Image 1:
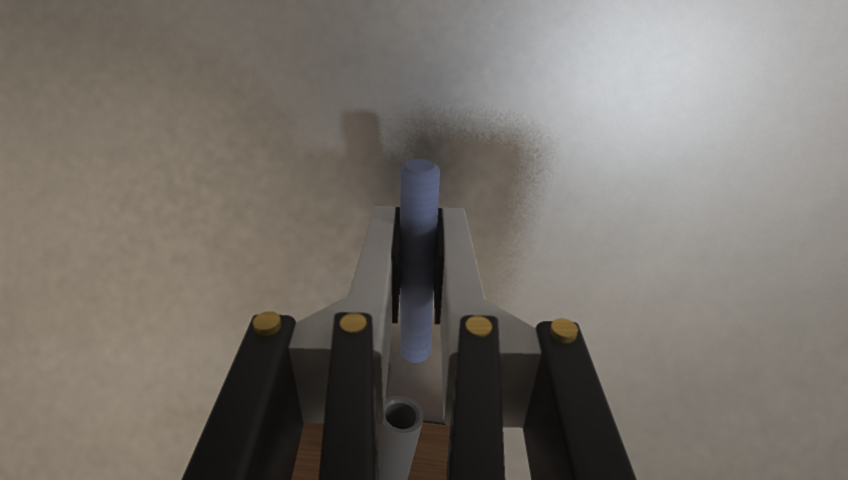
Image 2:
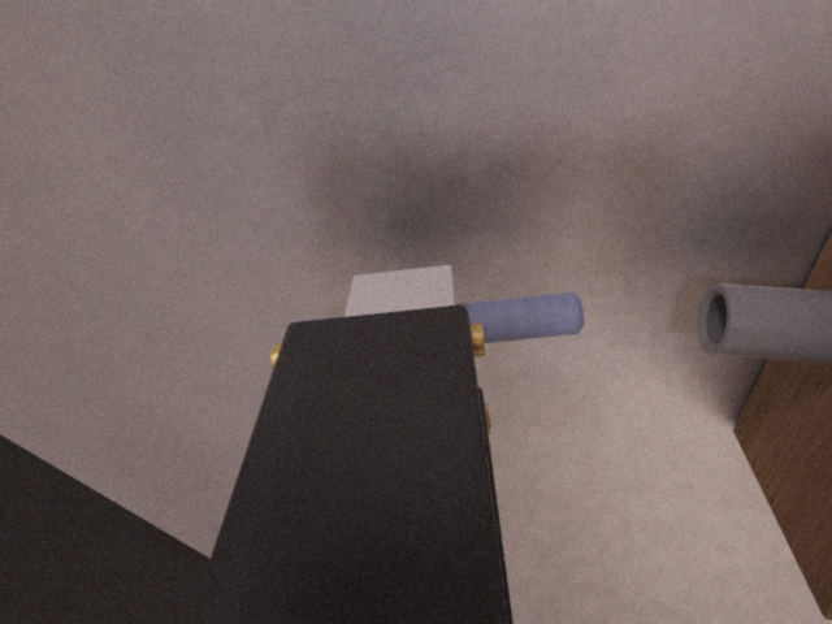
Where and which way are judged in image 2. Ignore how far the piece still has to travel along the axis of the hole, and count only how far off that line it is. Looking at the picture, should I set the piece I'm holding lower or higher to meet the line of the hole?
higher

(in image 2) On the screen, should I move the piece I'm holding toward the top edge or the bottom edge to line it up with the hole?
top

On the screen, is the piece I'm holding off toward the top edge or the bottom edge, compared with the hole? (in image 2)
bottom

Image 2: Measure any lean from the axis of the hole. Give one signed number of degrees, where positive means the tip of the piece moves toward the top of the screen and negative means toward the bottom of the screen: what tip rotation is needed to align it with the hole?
-10

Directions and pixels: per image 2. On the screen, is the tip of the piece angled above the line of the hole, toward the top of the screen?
Yes

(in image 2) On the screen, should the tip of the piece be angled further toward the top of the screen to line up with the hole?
No

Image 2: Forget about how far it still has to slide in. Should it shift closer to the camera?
No
